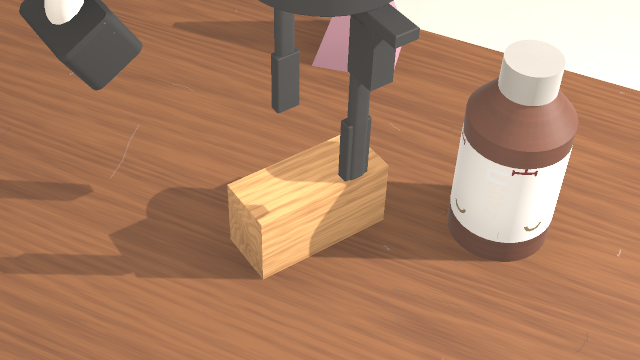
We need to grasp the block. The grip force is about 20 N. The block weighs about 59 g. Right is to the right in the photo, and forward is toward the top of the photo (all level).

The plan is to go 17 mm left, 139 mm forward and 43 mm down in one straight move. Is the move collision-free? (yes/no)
yes
